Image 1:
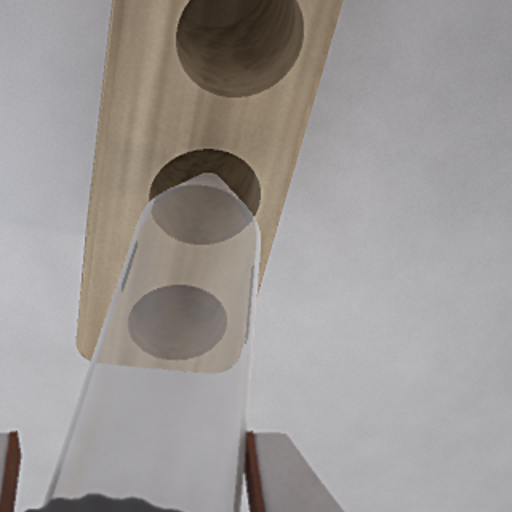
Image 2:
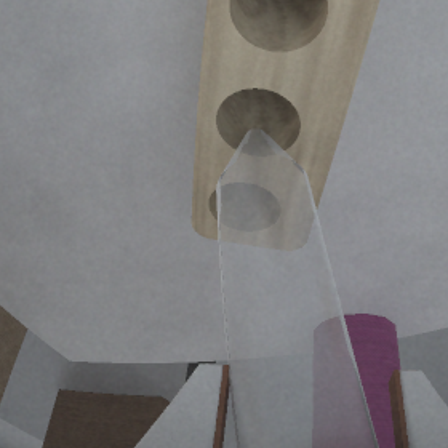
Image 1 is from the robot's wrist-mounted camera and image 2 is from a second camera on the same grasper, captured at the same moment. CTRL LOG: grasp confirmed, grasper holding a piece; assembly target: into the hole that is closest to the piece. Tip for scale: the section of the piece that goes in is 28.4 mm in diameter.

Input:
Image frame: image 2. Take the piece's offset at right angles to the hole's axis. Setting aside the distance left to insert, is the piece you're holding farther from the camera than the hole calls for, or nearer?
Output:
Farther

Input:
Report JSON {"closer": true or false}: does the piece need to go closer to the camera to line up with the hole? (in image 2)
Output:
{"closer": true}

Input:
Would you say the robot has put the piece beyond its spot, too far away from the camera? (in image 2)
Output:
Yes

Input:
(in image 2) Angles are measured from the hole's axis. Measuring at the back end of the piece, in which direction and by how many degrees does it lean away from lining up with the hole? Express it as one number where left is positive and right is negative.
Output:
-10.7°

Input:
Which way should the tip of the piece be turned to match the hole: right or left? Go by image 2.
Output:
Right

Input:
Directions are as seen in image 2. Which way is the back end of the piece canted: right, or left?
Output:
It's canted right.
